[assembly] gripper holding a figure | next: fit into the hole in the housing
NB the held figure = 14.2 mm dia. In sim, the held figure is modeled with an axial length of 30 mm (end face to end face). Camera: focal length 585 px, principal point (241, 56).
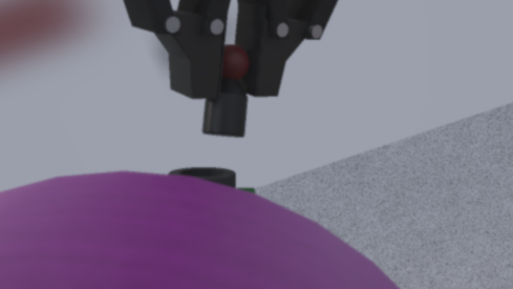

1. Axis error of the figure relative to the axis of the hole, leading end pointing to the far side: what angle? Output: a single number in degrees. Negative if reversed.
-9.2
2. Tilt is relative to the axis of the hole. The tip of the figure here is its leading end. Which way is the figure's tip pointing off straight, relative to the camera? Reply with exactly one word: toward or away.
toward
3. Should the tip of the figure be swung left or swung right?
It should be swung right.
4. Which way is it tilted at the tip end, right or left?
left
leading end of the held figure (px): (223, 135)
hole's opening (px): (201, 172)
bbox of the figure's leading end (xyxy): [203, 133, 243, 137]
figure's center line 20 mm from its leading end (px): (228, 75)
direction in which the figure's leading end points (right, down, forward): [-0.09, 0.98, -0.18]
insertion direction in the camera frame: [0.00, 1.00, -0.02]
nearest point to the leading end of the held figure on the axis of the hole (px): (202, 135)
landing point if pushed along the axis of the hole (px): (223, 172)
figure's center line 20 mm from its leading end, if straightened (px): (223, 74)
